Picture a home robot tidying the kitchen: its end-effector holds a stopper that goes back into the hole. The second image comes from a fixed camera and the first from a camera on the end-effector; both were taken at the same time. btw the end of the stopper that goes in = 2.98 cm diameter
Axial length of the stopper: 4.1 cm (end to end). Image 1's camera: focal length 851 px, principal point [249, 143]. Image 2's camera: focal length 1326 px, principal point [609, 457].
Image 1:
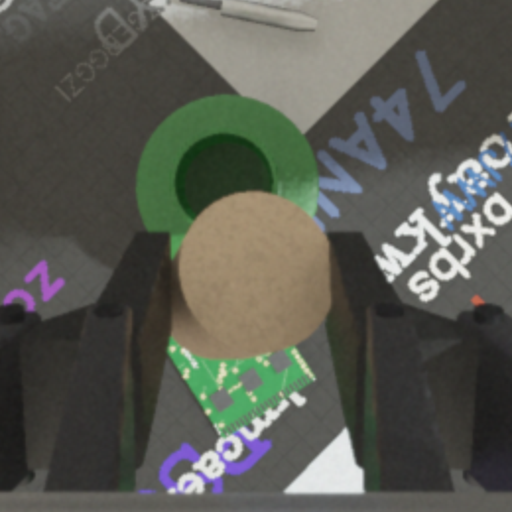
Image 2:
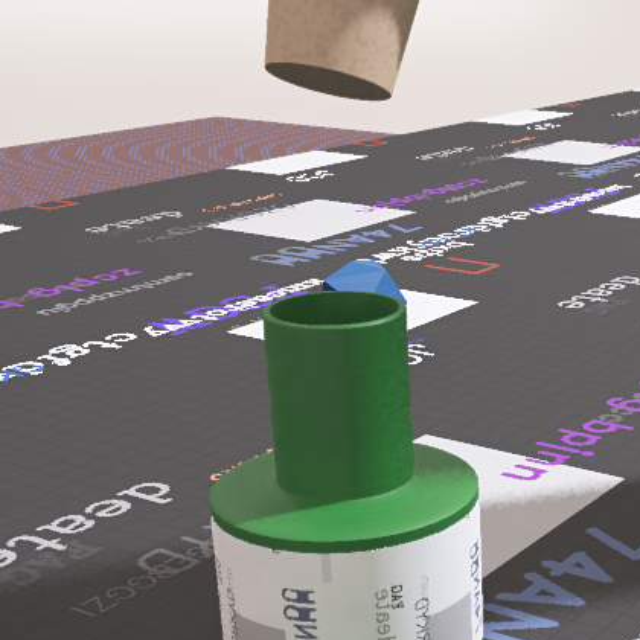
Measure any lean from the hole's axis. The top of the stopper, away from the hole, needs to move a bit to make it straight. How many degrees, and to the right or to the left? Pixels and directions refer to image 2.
13° to the left
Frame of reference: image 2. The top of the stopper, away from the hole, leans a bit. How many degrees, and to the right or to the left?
13° to the right
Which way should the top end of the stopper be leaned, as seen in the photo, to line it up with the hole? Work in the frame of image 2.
Left
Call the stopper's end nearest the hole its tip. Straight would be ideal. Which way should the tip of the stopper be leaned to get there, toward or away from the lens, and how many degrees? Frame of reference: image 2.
Away from the lens, 17°
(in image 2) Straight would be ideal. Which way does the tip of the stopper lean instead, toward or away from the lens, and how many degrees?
Toward the lens, 17°
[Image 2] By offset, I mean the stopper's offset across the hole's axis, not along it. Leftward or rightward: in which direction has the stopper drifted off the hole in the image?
Rightward
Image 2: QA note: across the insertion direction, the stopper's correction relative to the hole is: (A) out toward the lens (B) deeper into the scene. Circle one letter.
B
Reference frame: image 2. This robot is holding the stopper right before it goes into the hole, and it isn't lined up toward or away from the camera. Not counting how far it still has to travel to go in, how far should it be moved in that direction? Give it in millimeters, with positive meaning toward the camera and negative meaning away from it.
-31 mm
